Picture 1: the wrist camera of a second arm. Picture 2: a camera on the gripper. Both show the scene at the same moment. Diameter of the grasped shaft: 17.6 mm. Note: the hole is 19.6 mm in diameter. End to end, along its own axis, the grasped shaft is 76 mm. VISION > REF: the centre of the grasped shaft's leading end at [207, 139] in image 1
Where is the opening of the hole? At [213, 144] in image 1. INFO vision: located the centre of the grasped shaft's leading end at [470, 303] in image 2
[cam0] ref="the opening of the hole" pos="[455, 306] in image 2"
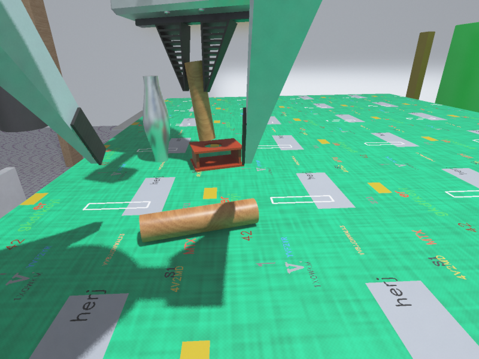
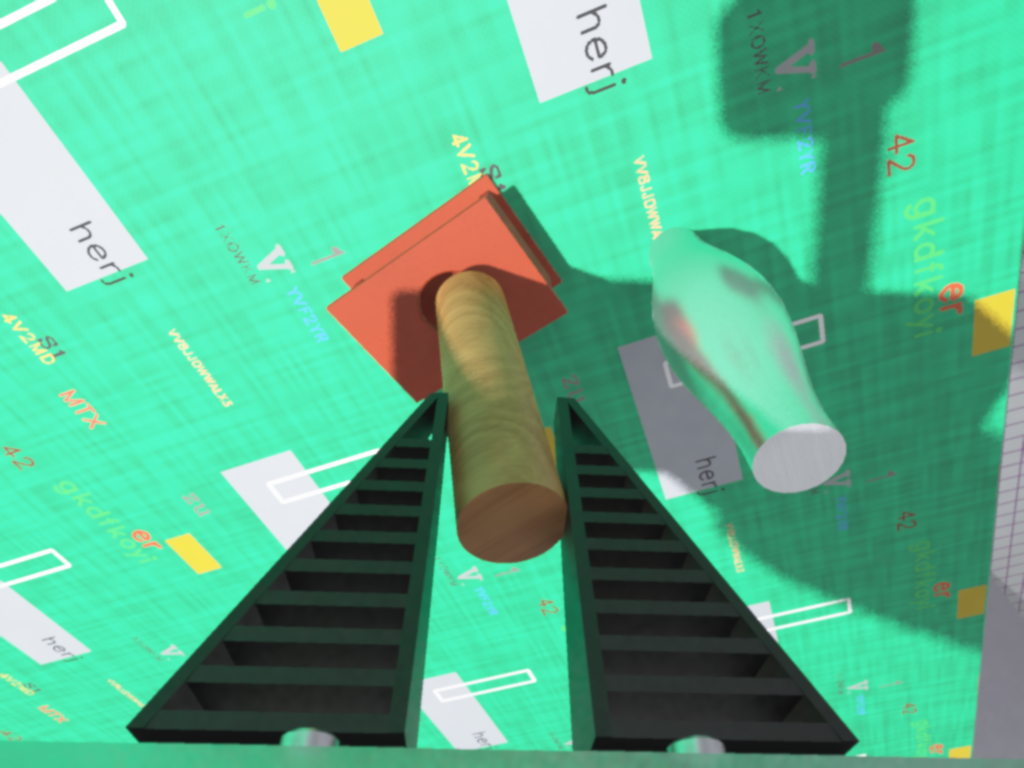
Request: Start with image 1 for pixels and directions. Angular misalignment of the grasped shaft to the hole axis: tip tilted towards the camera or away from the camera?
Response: towards
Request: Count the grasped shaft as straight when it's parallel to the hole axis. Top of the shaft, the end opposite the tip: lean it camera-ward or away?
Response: Camera-ward
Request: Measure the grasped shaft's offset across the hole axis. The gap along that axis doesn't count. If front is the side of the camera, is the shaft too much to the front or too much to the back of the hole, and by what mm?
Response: Too much to the front, 2.4 mm.
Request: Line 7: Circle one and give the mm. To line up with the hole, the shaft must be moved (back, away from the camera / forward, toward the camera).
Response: Back, away from the camera, 2.4 mm
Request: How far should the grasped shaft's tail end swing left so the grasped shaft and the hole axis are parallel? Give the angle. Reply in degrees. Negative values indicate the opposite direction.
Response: -7
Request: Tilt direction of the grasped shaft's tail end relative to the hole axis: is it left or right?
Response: left
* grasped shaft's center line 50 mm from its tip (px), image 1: [198, 90]
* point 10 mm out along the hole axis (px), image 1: [212, 135]
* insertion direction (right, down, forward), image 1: [0.02, 0.91, 0.41]
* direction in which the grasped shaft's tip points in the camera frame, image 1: [0.14, 0.92, 0.37]
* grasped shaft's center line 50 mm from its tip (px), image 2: [493, 421]
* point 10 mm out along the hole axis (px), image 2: [453, 324]
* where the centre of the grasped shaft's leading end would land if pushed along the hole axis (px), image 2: [471, 290]
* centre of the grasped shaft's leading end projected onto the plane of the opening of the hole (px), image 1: [207, 145]
